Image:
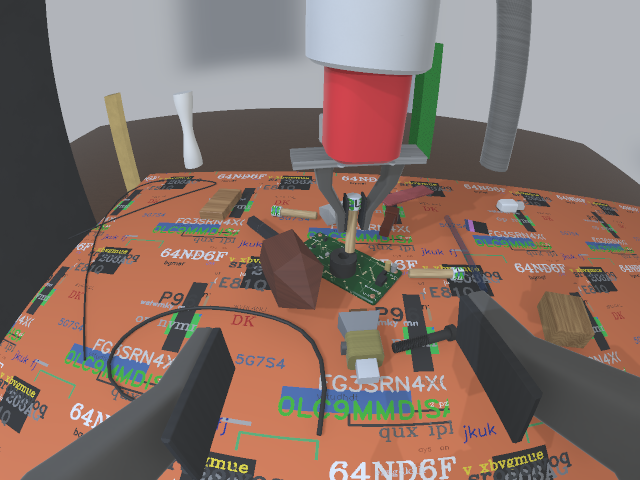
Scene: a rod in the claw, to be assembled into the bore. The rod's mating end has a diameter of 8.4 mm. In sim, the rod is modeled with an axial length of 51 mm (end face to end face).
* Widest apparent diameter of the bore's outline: 11 px
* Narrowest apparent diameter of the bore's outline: 7 px
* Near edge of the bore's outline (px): (343, 259)
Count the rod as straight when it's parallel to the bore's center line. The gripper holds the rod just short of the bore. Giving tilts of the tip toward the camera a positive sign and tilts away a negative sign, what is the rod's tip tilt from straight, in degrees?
+5°
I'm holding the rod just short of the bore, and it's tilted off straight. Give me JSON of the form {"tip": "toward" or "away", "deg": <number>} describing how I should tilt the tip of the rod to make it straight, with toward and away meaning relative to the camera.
{"tip": "away", "deg": 5}
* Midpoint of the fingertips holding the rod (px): (352, 226)
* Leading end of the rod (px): (349, 251)
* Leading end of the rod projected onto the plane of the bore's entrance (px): (349, 253)
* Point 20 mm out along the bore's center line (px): (344, 236)
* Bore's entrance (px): (343, 255)
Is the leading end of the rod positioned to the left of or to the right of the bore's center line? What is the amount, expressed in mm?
Right, 4.8 mm
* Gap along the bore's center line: 2.2 mm
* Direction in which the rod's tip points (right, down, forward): [-0.01, 0.85, 0.52]
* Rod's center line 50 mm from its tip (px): (353, 196)
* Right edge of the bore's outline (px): (349, 256)
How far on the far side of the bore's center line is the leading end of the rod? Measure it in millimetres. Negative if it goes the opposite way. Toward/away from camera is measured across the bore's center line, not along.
+3.9
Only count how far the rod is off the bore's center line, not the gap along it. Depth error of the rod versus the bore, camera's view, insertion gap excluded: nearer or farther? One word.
farther
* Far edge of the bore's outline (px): (343, 252)
